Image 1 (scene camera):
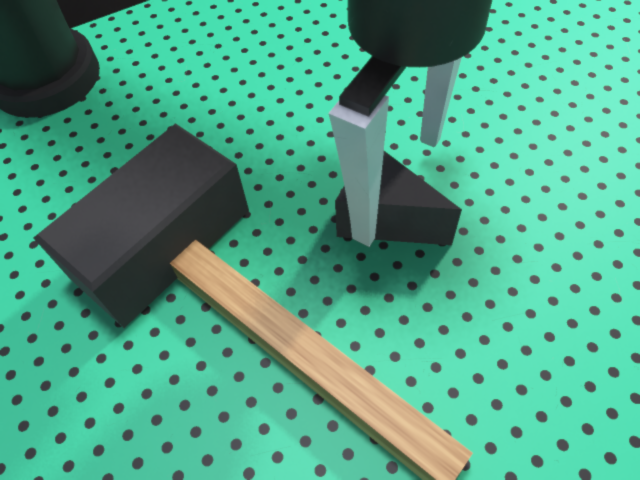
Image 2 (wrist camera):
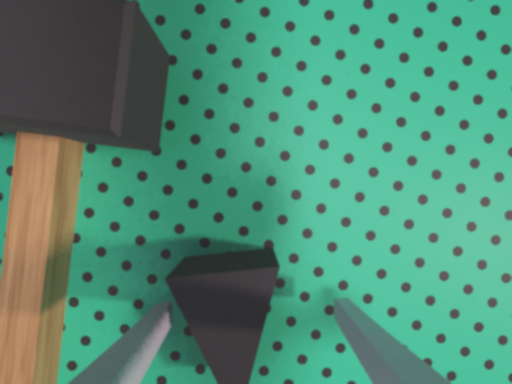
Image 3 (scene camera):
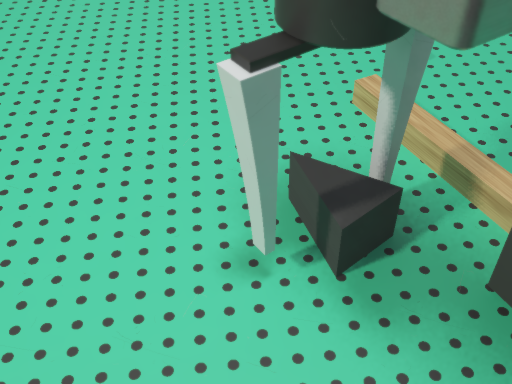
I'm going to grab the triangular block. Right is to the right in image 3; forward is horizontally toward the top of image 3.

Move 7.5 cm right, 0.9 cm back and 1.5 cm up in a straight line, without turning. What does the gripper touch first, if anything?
The triangular block
